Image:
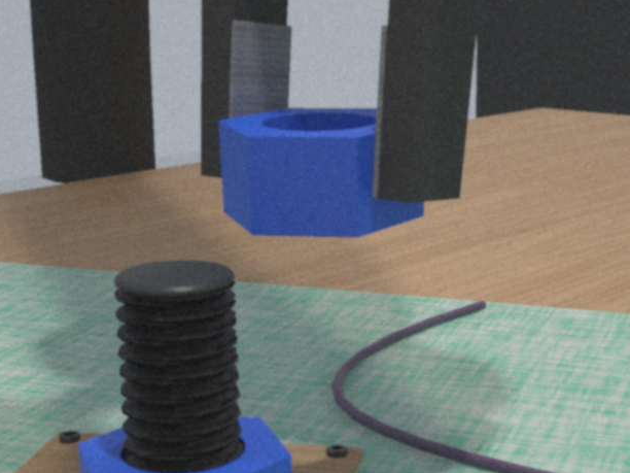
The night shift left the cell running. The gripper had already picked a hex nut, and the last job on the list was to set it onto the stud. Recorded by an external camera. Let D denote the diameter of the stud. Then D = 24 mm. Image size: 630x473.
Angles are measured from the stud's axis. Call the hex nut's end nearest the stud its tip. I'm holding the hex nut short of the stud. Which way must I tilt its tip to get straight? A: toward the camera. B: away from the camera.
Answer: A

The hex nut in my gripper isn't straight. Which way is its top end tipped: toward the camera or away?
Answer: Toward the camera.

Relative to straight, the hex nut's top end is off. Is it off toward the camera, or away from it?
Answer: toward

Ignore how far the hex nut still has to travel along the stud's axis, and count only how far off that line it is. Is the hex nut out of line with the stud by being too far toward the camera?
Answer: No

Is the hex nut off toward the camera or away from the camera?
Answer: away from the camera

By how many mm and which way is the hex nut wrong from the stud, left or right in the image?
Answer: 30.6 mm right
